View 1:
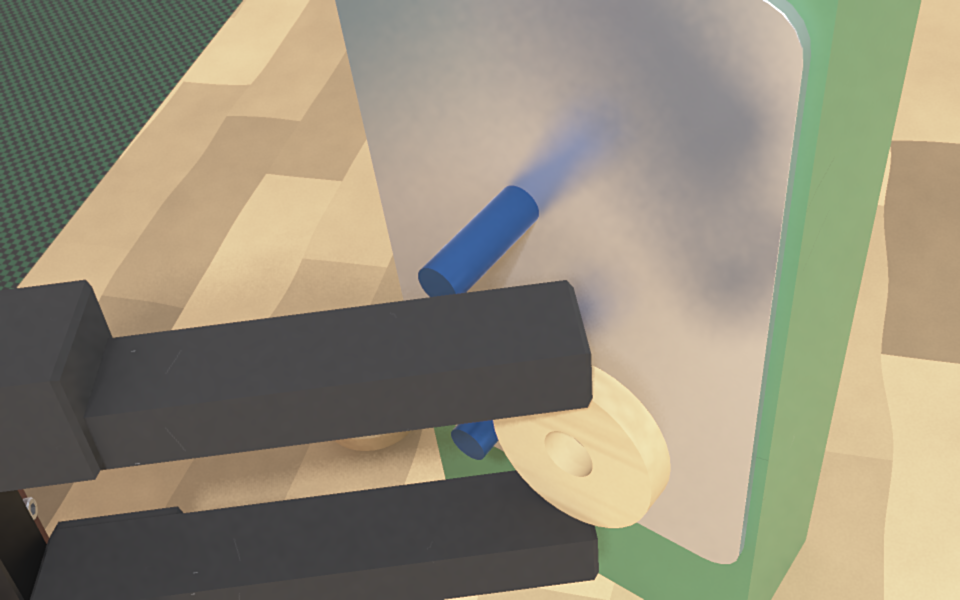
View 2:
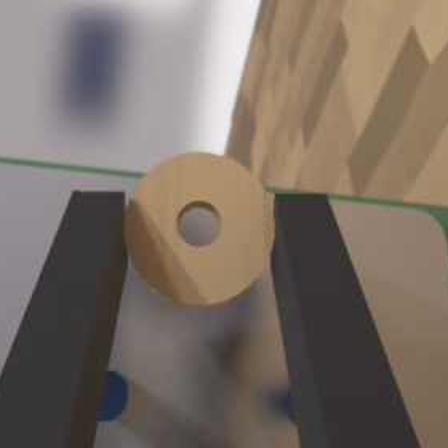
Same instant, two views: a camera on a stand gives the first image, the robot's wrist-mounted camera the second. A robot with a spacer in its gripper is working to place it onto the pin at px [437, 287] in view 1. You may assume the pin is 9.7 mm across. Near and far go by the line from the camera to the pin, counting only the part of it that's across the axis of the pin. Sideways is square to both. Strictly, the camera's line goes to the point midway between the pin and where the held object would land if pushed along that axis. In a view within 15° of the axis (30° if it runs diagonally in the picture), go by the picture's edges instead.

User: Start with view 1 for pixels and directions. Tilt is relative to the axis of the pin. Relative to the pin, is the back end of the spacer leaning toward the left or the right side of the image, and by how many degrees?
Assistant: Toward the left side, 4 degrees
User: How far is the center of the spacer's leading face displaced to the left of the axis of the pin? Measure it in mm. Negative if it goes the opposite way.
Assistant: -40
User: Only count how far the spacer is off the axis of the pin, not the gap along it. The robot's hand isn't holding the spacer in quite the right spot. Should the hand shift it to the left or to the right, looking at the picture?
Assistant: It should shift it to the left.
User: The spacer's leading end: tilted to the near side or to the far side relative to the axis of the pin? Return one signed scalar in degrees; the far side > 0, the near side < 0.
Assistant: 5
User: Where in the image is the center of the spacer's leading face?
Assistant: [589, 430]
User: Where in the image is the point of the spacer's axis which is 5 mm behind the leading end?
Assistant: [574, 447]
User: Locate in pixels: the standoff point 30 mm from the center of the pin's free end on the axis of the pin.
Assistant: [335, 388]
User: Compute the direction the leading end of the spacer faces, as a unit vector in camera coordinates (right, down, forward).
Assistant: [0.61, -0.53, 0.59]
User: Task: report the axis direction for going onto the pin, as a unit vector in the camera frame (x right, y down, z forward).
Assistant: [0.59, -0.62, 0.52]
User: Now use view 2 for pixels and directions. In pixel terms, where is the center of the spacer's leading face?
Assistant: [199, 229]
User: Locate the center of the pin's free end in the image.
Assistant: [105, 395]
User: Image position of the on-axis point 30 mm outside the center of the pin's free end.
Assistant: [100, 406]
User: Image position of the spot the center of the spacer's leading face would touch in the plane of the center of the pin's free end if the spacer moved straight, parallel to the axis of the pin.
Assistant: [197, 232]
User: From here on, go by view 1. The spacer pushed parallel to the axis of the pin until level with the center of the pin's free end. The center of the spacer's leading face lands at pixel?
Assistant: [598, 419]
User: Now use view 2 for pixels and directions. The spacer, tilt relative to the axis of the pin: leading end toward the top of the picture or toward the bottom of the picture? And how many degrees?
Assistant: 0°
